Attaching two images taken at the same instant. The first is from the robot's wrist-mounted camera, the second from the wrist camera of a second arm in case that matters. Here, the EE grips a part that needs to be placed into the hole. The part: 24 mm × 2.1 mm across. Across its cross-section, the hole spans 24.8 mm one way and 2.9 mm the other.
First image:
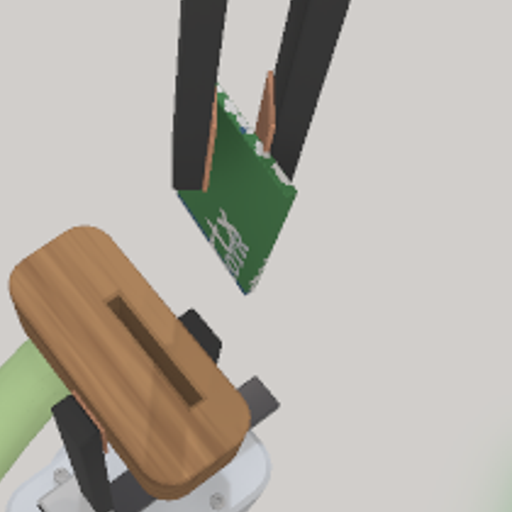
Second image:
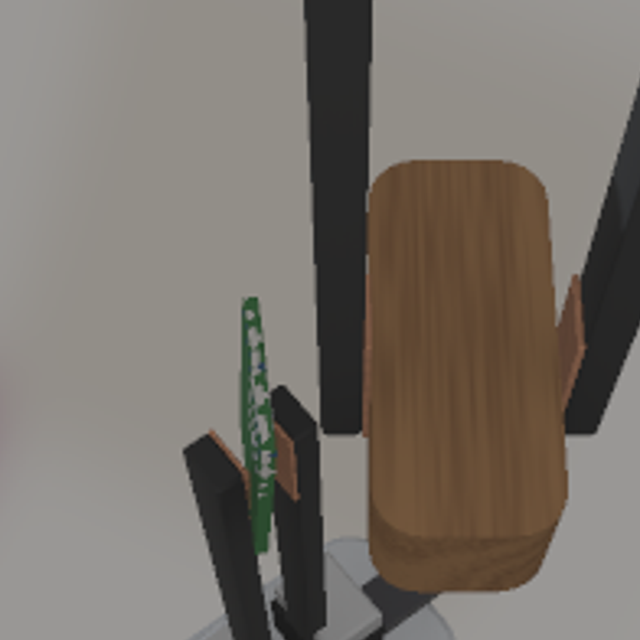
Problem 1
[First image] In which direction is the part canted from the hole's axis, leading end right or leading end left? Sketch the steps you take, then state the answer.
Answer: Leading end at (214, 242)
30 mm back along its center line: (245, 141)
If it were straight, that would be at (230, 151)
The difference has a component of 14.3 px right
At about 6.63 px/mm, that's 14.3 / 6.63 = 2.2 mm
Its tail end leans asin(2.2 / 30) = 4° that way, so its leading end points left
So: left

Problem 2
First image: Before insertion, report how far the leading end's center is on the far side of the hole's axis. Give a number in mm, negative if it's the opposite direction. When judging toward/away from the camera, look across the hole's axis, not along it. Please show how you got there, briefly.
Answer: The first image: leading end at (214, 242), hole at (153, 348)
The second image: leading end at (259, 372), hole at (422, 431)
Let g be the gap along the axis, d the offset away from the first image's camera, and s the offset to the right in the first image
s ≈ 8.6 mm
In the first image it looks 20.0 mm out along the axis: 0.34 g + 0.94 d - 0.08 s = 20.0
In the second image it looks -5.3 mm out along the axis: 0.51 g - 0.53 d + 0.67 s = -5.3
Solving: g = 0.9 mm, d = 21.7 mm
So: 21.7

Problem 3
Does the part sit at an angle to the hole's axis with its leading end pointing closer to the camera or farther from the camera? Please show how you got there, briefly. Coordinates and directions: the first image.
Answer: Leading end at (214, 242)
30 mm back along its center line: (245, 141)
If it were straight, that would be at (230, 151)
The difference has a component of 12.0 px farther from the camera
At about 5.69 px/mm, that's 12.0 / 5.69 = 2.1 mm
Its tail end leans asin(2.1 / 30) = 4° that way, so its leading end points closer to the camera
So: closer

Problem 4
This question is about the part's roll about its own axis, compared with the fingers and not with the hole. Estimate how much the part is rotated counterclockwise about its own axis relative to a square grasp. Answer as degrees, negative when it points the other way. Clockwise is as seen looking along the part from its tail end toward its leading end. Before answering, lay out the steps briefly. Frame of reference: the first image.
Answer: Across its leading end, its midline runs from (181, 193) to (249, 294)
Square in the fingers, that would run from (213, 187) to (215, 300)
So it's rolled about 31° counterclockwise
So: 31

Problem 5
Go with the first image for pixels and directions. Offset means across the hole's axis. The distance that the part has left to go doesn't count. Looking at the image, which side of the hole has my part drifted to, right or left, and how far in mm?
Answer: Right, 8.6 mm

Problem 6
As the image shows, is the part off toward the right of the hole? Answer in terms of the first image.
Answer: Yes

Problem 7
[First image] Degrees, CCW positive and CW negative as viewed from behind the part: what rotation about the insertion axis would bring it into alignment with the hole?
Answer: 7°

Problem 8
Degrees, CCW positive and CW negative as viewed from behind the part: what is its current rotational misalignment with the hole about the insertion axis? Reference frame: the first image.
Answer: -7°
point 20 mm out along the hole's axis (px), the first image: (155, 305)
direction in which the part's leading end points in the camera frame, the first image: [-0.06, 0.38, 0.92]
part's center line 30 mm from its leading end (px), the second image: (253, 479)
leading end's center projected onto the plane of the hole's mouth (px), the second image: (258, 367)
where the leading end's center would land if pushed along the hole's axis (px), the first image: (213, 245)

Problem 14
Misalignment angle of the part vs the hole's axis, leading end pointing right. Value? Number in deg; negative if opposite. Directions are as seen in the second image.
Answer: 6
